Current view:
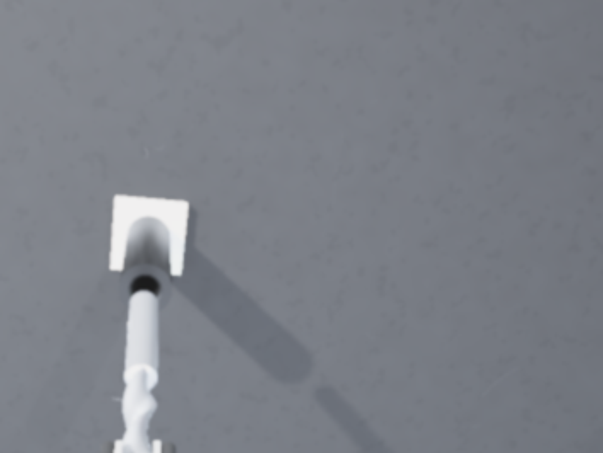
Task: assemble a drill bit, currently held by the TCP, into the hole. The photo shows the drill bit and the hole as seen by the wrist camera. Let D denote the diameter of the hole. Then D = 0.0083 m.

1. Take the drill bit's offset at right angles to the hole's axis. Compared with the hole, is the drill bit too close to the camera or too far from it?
Too close

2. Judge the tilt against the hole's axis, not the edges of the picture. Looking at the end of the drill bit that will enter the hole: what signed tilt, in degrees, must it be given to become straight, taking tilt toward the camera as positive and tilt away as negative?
-9°

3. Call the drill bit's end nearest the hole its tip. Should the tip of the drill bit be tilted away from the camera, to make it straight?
Yes

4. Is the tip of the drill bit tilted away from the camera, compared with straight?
No
